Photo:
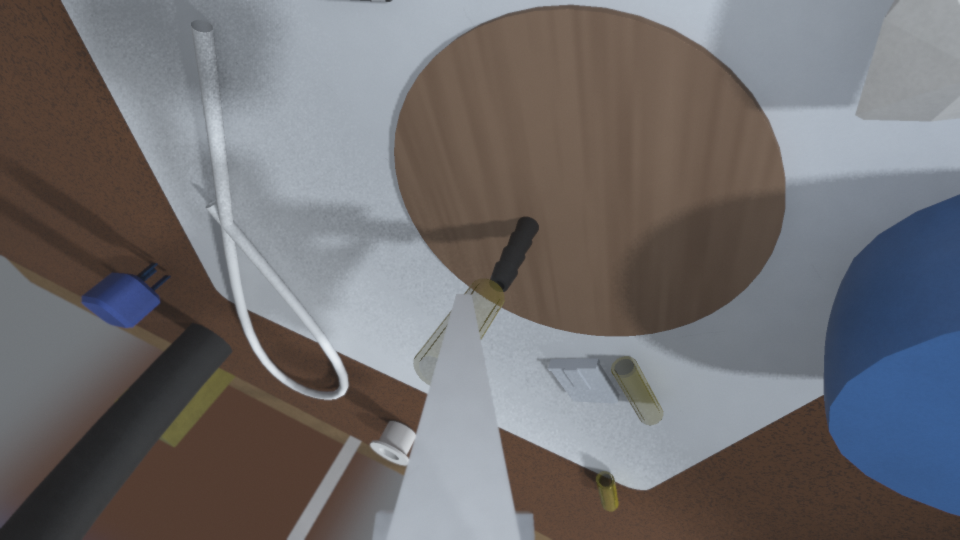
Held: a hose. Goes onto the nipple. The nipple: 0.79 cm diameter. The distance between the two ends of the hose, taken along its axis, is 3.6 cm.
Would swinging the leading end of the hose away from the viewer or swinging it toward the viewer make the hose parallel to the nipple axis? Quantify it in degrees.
17 degrees toward

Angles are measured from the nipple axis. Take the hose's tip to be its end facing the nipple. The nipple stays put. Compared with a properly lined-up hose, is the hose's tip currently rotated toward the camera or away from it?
The tip is rotated 17° away from the camera.

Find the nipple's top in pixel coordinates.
(498, 285)

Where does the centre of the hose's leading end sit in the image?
(487, 294)

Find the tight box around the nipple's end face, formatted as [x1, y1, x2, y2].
[489, 278, 507, 292]

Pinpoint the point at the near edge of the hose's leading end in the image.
(494, 281)

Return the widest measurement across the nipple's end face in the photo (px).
20

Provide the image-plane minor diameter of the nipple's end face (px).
12

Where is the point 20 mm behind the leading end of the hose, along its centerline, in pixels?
(460, 332)

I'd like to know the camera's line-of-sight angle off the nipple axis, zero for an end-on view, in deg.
52

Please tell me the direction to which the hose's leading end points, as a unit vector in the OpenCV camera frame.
[0.36, -0.46, 0.81]

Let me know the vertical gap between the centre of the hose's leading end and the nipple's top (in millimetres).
5

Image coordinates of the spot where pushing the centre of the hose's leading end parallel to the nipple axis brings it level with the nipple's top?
(492, 283)
